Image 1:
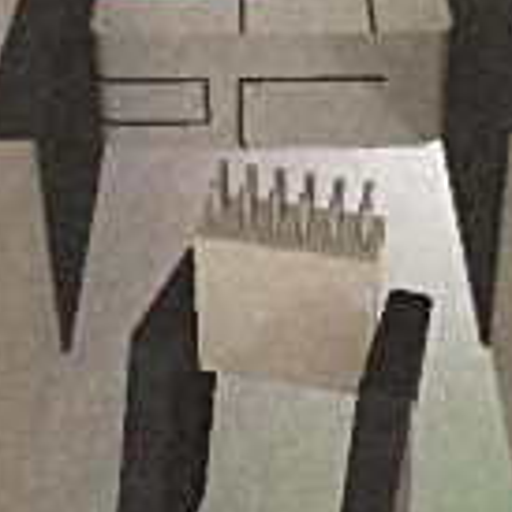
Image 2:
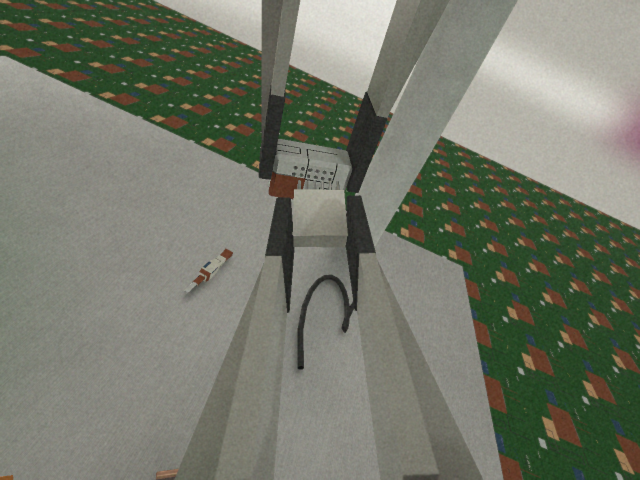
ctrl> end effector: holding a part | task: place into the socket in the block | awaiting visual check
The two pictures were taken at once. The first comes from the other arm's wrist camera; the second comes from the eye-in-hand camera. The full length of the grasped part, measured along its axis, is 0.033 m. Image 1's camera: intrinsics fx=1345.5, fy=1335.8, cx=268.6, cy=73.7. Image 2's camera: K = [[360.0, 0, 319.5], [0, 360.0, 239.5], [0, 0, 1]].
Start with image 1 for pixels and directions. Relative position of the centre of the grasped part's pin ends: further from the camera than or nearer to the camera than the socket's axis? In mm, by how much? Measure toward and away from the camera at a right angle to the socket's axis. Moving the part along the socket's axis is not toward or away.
0 mm

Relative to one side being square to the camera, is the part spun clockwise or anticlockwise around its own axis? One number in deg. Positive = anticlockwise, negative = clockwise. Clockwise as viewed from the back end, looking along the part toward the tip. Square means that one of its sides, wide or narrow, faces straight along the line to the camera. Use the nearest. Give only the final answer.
9

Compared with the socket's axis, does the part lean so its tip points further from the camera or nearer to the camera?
nearer

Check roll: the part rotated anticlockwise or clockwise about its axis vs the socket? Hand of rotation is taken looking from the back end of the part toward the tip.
anticlockwise

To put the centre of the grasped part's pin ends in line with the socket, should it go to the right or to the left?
left

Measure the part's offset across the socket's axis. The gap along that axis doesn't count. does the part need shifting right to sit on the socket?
no

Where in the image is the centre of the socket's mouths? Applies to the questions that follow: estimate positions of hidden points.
[274, 127]

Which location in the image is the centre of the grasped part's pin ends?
[292, 183]

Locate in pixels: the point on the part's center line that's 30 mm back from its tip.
[288, 345]

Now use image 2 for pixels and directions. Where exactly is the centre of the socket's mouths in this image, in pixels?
[312, 174]

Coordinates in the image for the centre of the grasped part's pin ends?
[318, 184]

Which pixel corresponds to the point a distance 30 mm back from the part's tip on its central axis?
[319, 235]

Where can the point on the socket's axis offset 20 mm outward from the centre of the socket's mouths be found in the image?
[315, 200]

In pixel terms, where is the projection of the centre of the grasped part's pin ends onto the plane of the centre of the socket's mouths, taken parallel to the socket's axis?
[317, 174]

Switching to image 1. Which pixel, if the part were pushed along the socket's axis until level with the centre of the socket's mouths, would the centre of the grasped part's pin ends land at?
[292, 127]

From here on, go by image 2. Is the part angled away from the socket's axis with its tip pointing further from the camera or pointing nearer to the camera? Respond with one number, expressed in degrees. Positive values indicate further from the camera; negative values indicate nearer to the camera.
-8

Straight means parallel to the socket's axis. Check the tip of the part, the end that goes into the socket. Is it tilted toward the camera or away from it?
Toward the camera
